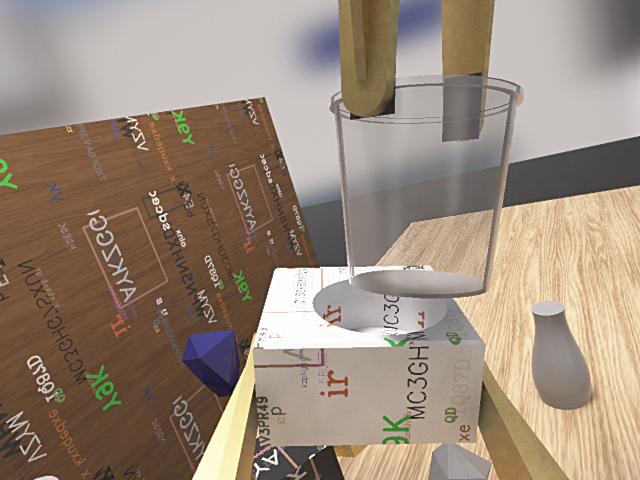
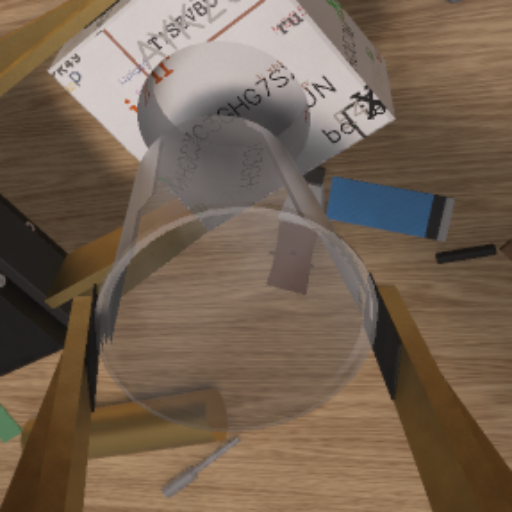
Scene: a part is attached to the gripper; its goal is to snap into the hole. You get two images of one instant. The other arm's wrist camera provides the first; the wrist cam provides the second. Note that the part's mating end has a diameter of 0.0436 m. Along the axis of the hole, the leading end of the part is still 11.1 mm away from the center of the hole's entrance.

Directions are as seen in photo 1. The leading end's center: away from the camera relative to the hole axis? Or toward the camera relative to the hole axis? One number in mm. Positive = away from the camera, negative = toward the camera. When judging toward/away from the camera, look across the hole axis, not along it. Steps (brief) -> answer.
Photo 1: leading end at (417, 283), hole at (378, 301)
Photo 2: leading end at (215, 189), hole at (222, 120)
Let g be the gap along the axis, d the offset away from photo 1's camera, and s the offset to the right in photo 1
s ≈ 12.7 mm
In photo 1 it looks 6.3 mm out along the axis: 0.91 g + 0.42 d - 0.02 s = 6.3
In photo 2 it looks 18.5 mm out along the axis: 0.52 g - 0.54 d + 0.67 s = 18.5
Solving: g = 10.9 mm, d = -8.0 mm
Answer: -8.0
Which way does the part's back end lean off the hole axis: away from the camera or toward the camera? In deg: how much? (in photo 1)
away, 12 deg
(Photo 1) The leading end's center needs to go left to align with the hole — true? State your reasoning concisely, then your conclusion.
Leading end at (417, 283), hole at (378, 301)
Gap along the axis ≈ 11.1 mm
Pushed straight in, it lands at (415, 314)
Its miss has a component of 37.8 px right
Scale that way ≈ 2.98 px/mm
Offset = 37.8 / 2.98 = 12.7 mm
Answer: yes
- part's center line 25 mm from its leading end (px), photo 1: (419, 205)
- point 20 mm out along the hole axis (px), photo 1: (379, 247)
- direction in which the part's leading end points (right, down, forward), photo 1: [0.00, 1.00, 0.09]
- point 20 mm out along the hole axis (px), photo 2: (214, 161)
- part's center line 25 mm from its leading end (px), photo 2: (223, 241)
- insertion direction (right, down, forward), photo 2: [0.15, -0.55, 0.82]
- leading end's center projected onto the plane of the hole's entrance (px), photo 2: (219, 166)
